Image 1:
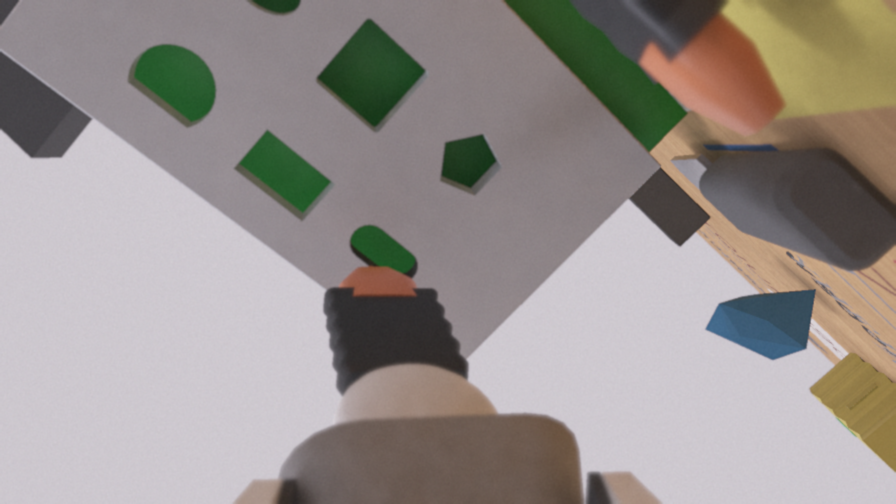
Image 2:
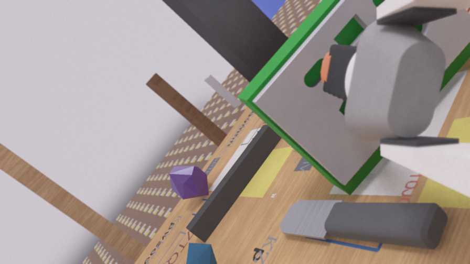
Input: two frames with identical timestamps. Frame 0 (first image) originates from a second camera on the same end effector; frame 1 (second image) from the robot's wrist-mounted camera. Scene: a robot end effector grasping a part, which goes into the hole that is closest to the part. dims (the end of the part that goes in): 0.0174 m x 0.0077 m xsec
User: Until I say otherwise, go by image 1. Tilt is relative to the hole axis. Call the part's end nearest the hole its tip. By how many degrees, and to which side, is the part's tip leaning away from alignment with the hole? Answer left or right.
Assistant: 5 degrees, left
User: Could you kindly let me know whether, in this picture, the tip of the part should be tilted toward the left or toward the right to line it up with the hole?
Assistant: The tip should be tilted toward the right.
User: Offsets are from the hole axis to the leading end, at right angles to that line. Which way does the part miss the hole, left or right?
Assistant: left
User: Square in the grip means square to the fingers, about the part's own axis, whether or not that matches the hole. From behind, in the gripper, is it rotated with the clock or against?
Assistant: with
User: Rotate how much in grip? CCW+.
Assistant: +9°
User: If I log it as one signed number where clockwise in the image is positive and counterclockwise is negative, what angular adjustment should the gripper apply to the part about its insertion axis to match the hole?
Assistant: 36°
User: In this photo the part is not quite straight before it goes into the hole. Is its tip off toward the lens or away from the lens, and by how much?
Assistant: Toward the lens, 6°
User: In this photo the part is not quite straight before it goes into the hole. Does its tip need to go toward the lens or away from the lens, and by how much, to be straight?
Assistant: Away from the lens, 6°
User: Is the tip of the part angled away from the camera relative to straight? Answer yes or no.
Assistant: no
